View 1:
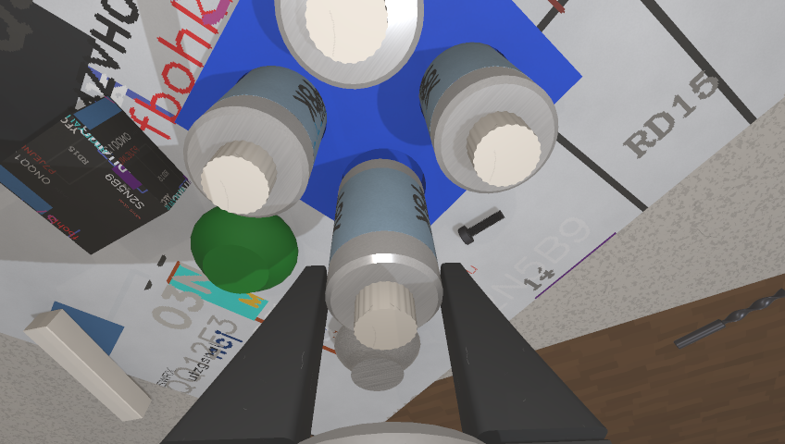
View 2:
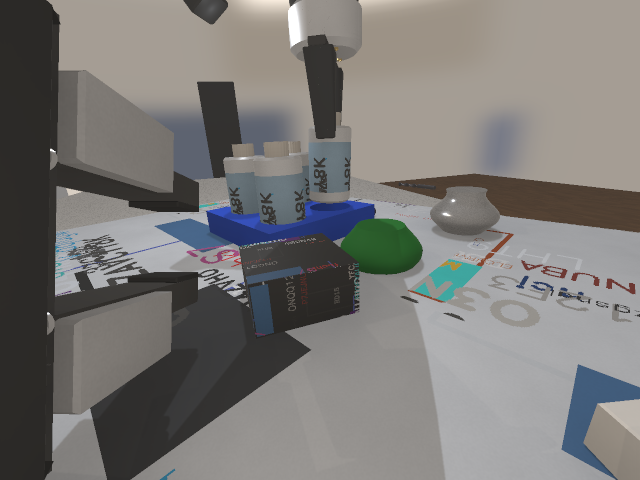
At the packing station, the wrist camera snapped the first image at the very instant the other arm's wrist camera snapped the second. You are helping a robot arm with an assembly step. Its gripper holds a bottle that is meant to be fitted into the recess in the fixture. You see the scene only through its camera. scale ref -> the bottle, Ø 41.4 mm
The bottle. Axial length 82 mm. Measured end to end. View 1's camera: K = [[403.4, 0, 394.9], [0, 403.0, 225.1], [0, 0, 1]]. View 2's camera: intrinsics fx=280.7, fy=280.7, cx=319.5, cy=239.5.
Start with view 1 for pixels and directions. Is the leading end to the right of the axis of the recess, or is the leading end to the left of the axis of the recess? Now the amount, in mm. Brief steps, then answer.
Leading end at (381, 195), recess at (383, 188)
Gap along the axis ≈ 7.4 mm
Pushed straight in, it lands at (380, 187)
Its miss has a component of 2.6 px to the left
Scale that way ≈ 1.99 px/mm
Offset = 2.6 / 1.99 = 1.3 mm
=> left, 1.3 mm
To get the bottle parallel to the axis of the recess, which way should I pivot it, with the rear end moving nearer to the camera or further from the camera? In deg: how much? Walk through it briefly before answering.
Leading end at (381, 195)
50 mm back along its center line: (383, 263)
If it were straight, that would be at (381, 259)
The difference has a component of 4.3 px further from the camera
At about 2.02 px/mm, that's 4.3 / 2.02 = 2.1 mm
Its rear end leans asin(2.1 / 50) = 2° that way, so its leading end points nearer to the camera
=> nearer, 2°
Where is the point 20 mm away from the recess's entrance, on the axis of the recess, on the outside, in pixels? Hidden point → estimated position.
(384, 208)
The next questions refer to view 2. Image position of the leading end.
(329, 199)
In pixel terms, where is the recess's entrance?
(330, 206)
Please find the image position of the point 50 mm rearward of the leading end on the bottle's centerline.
(329, 149)
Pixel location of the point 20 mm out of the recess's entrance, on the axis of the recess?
(329, 187)
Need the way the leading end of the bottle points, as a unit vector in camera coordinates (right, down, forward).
[0.01, 0.95, 0.32]
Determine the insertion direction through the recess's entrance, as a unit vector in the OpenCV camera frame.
[0.05, 0.94, 0.33]
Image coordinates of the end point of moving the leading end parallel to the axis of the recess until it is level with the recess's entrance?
(329, 206)
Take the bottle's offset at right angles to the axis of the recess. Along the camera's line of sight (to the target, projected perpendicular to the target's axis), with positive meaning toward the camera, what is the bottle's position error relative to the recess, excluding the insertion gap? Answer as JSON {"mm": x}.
{"mm": 1.3}
